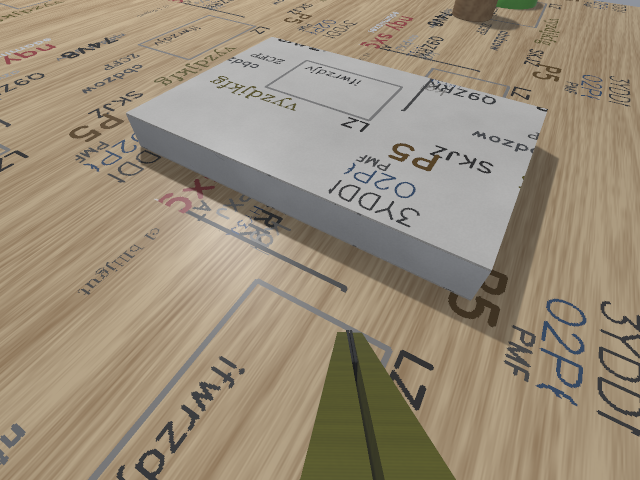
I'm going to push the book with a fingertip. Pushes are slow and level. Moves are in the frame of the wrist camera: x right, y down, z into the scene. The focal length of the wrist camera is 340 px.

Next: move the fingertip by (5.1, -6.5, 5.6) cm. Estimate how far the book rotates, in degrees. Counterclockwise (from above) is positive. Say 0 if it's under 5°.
25

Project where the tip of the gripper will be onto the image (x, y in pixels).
(444, 172)

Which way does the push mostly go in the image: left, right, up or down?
up
